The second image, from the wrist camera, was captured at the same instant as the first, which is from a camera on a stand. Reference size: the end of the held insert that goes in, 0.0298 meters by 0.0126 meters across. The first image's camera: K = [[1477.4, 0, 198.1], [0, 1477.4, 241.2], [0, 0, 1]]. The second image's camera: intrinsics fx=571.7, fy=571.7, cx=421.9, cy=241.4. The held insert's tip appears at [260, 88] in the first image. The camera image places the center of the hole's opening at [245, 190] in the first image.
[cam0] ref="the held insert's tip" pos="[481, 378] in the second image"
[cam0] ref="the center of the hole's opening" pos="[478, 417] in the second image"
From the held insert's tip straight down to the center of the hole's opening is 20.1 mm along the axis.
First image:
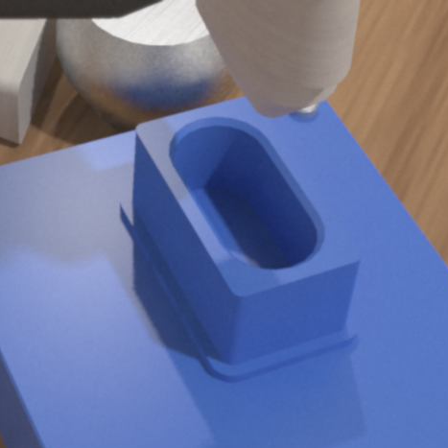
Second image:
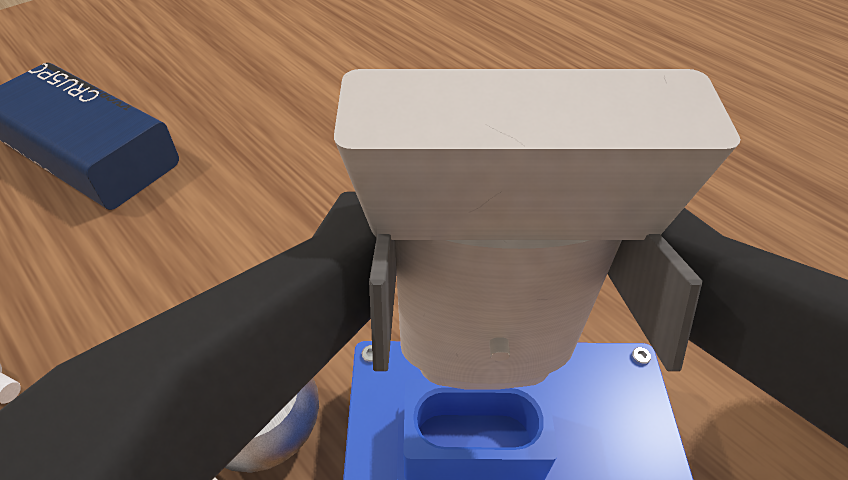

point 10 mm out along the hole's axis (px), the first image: [251, 144]
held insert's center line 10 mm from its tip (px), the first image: [264, 35]
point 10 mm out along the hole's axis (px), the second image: [482, 400]
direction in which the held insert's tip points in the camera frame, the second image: [0.00, 0.63, 0.78]
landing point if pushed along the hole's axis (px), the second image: [474, 414]
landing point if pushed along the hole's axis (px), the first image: [247, 183]
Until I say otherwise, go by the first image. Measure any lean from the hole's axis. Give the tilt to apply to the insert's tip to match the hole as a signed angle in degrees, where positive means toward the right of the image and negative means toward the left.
-2°
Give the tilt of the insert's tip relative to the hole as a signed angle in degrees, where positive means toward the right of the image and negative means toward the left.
+2°
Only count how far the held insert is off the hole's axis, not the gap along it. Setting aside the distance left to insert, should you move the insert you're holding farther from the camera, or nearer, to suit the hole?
Nearer
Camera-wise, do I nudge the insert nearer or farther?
nearer
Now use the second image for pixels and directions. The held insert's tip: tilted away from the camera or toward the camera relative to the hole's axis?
away
